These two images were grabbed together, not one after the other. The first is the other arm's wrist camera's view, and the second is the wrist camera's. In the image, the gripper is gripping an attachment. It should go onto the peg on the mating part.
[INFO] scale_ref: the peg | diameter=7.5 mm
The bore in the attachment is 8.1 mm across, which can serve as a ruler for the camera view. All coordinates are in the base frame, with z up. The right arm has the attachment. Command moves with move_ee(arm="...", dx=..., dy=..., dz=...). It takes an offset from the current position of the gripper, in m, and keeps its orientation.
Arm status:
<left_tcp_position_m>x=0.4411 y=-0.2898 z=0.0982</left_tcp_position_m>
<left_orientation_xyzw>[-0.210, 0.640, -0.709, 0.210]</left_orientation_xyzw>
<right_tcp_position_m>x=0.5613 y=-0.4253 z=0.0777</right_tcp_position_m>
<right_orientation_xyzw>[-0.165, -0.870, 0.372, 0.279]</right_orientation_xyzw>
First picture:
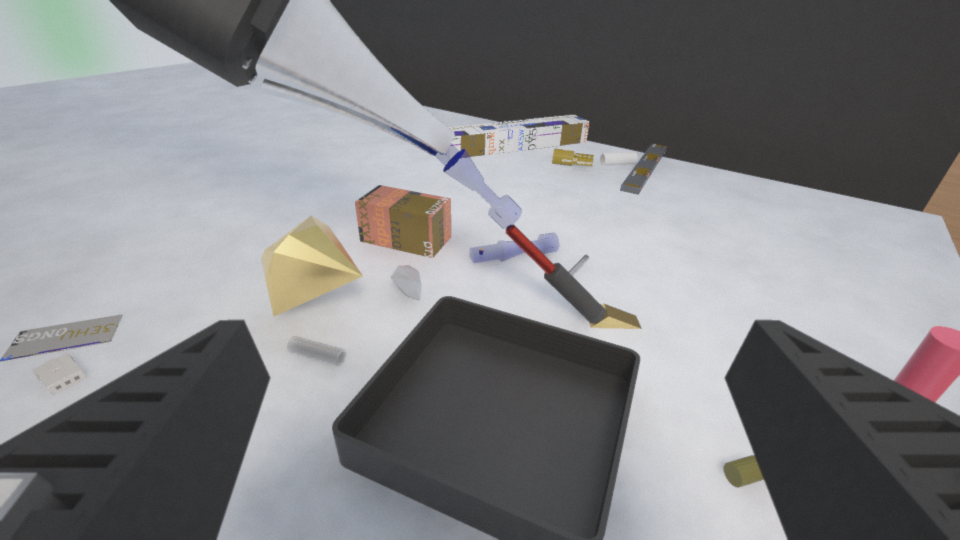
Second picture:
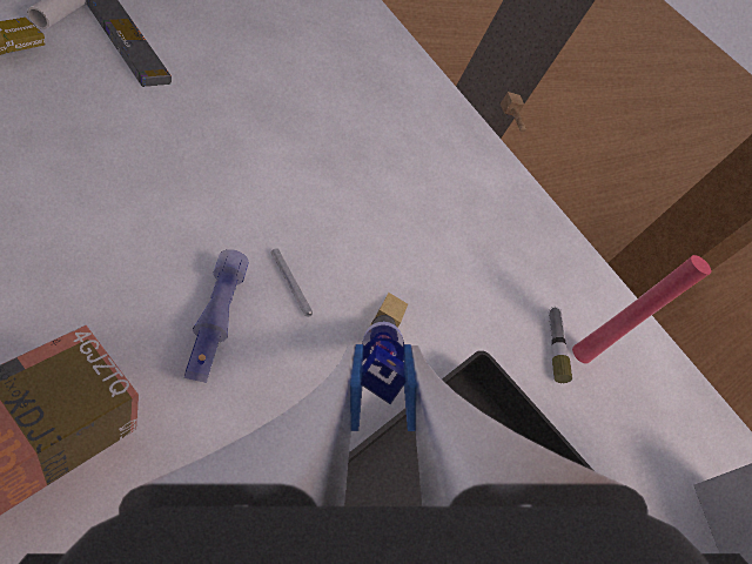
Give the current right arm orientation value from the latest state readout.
[-0.165, -0.870, 0.372, 0.279]
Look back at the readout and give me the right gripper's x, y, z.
x=0.5613 y=-0.4253 z=0.0777
